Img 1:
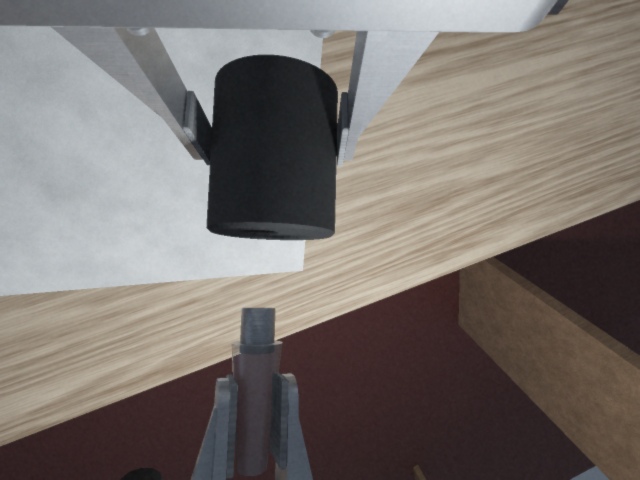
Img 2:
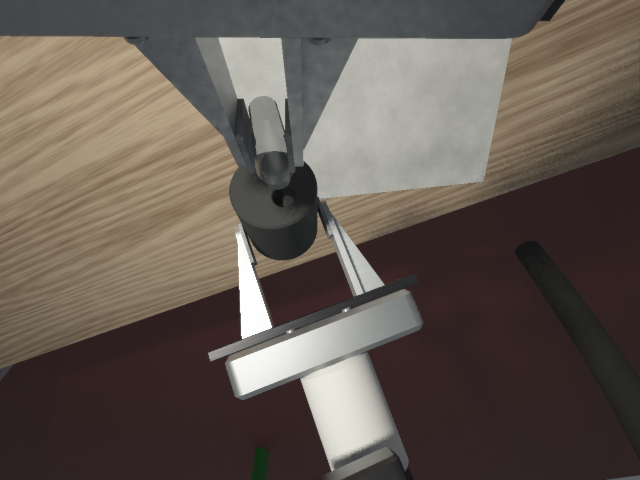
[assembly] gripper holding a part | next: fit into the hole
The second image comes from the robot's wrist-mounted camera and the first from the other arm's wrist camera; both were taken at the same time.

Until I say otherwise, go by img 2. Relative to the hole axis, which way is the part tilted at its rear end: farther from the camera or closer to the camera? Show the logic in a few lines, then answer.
If it were straight, the part would be seen about 32° from end-on
It's seen about 27° from end-on
Its rear end leans 32 - 27 = 5° closer to the camera, so its leading end points farther from the camera
So: closer
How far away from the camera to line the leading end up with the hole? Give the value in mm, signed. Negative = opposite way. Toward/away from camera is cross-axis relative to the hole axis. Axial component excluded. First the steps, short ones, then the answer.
Img 2: leading end at [278, 178], hole at [283, 195]
Img 1: leading end at [258, 307], hole at [259, 232]
Let g be the gap along the axis, d the offset away from img 2's camera, and s the offset to the right in img 2
s ≈ -1.0 mm
In img 2 it looks 8.5 mm out along the axis: 0.48 g + 0.88 d = 8.5
In img 1 it looks 26.5 mm out along the axis: 0.99 g + 0.11 d = 26.5
Solving: g = 27.4 mm, d = -5.3 mm
So: 5.3
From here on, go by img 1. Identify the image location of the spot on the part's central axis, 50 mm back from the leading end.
[252, 465]
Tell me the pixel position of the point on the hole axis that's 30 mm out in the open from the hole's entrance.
[256, 313]
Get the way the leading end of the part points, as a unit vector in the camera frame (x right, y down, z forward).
[0.01, -0.98, 0.18]
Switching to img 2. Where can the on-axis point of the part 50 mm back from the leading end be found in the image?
[263, 110]
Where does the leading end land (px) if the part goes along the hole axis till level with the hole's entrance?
[283, 204]
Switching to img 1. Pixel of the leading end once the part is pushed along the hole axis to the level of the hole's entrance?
[262, 230]
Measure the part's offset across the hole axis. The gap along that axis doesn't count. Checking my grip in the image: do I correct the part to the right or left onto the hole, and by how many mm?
Left, 0.9 mm
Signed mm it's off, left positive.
-0.9 mm
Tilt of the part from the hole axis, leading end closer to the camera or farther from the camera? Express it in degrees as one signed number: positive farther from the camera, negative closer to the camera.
5
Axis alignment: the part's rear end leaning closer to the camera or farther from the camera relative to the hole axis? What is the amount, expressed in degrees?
closer, 5°
